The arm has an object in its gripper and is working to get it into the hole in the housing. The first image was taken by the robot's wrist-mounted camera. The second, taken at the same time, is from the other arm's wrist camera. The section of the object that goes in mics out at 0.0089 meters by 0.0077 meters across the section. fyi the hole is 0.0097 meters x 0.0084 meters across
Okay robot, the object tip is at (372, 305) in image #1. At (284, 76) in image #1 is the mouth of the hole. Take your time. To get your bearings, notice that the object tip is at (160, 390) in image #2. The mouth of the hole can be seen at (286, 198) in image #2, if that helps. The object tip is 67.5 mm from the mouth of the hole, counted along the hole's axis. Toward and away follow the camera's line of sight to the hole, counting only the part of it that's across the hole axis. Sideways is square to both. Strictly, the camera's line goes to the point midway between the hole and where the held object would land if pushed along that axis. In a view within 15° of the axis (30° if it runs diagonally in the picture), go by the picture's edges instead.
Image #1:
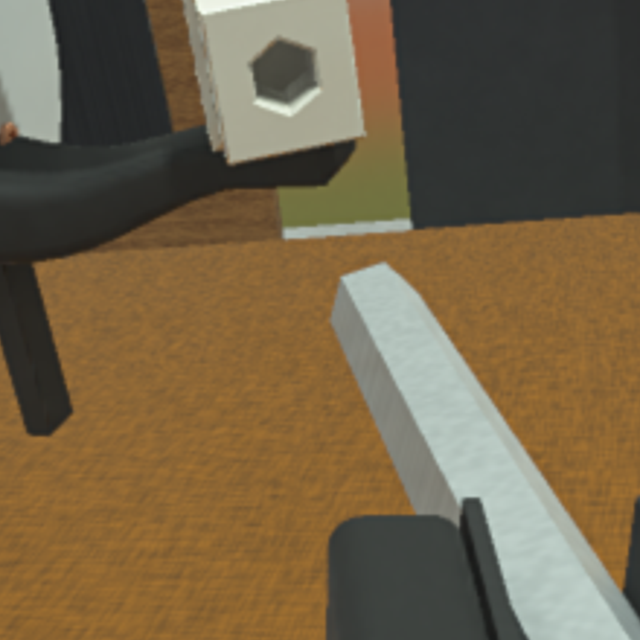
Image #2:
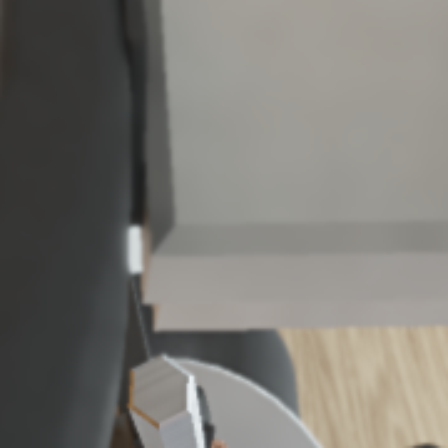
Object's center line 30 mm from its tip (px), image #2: (172, 434)
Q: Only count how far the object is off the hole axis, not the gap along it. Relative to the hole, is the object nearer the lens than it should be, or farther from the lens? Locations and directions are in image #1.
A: Farther
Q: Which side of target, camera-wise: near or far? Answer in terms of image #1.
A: Far.
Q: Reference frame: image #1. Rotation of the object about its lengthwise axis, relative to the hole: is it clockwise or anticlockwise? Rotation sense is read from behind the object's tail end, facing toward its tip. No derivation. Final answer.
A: Clockwise
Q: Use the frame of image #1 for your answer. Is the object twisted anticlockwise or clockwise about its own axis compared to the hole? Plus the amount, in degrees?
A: Clockwise, 23 degrees
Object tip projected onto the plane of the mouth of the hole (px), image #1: (290, 116)
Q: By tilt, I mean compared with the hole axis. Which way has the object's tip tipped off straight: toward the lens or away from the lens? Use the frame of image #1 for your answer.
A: Away from the lens, by 6°.
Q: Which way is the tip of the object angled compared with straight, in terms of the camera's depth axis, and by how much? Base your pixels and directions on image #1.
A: Away from the camera, 6°
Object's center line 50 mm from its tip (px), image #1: (489, 513)
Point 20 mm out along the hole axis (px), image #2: (253, 275)
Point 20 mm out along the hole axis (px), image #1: (303, 116)
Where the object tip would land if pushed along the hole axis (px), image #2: (213, 201)
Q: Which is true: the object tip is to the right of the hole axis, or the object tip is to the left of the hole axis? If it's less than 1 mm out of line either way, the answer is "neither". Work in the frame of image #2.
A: Left
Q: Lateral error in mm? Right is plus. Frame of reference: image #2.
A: -5 mm
